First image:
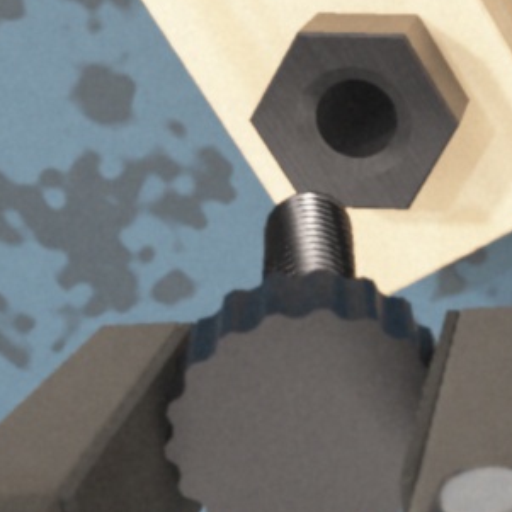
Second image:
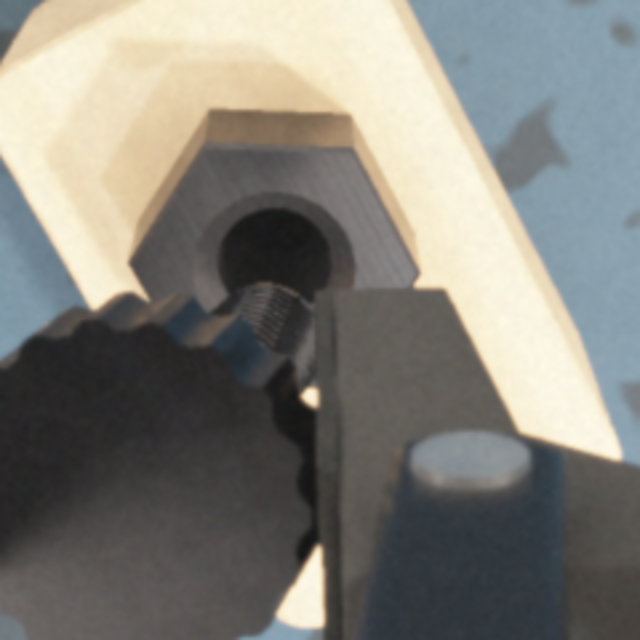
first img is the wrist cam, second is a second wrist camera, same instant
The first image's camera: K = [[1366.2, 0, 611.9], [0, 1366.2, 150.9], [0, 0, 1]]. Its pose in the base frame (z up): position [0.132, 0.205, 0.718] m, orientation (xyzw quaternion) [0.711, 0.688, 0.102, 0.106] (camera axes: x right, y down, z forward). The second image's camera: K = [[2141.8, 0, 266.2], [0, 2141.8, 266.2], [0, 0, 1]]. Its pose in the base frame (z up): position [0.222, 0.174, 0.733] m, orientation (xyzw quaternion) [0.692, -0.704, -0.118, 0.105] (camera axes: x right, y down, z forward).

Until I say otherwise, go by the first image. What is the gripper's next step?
Swing the held bolt's back end 12 degrees to the left and 5 degrees toward the top of the picture, pivoting on its tip. Move the held bolt 3 mm toward the top of the picture. Then push it straight in.

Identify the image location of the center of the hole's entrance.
[353, 123]

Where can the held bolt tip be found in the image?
[309, 229]

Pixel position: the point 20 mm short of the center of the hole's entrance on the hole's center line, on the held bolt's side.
[314, 182]

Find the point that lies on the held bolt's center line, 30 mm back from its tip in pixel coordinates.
[311, 409]

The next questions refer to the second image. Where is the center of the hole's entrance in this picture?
[274, 270]

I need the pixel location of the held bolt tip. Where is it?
[267, 340]

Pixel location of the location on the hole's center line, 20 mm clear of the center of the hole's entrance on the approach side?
[271, 363]

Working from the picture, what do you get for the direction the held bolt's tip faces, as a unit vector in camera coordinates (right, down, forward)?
[0.22, -0.21, 0.95]

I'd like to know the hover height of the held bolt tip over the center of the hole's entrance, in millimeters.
24 mm

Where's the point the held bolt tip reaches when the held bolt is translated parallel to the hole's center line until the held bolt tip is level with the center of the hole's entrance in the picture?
[272, 230]

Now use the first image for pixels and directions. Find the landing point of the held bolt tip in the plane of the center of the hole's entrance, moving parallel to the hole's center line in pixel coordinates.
[357, 151]
